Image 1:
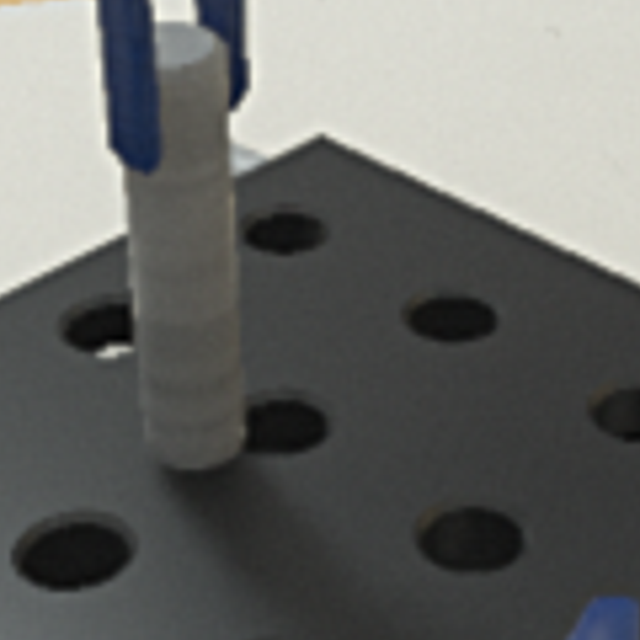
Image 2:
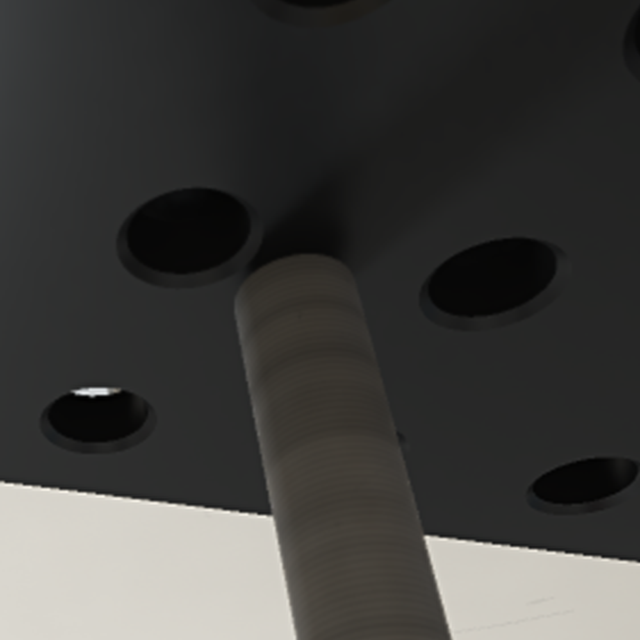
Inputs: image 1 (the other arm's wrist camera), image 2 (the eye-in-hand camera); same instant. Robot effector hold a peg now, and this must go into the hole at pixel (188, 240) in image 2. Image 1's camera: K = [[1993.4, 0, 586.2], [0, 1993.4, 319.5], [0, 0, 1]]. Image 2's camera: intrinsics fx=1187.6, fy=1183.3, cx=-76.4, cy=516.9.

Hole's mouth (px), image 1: (280, 421)
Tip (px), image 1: (195, 443)
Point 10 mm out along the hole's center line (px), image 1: (275, 347)
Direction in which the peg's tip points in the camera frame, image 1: [-0.07, 0.78, 0.62]
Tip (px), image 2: (292, 288)
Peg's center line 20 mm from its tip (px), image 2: (333, 469)
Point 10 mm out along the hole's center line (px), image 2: (196, 330)
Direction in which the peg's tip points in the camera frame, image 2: [0.01, -0.83, 0.56]
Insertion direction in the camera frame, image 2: [0.05, -0.86, 0.50]
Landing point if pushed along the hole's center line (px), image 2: (290, 274)
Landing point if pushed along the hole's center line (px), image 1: (196, 456)
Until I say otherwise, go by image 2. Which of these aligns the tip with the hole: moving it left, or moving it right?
Left
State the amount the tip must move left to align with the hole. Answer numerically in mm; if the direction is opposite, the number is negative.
8.2
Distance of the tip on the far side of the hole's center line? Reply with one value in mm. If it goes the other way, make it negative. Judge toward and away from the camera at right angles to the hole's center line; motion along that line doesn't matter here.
6.4
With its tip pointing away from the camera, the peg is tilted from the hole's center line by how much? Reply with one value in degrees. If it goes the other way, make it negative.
3
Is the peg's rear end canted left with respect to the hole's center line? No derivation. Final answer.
No
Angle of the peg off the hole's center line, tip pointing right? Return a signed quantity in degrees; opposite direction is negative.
-3
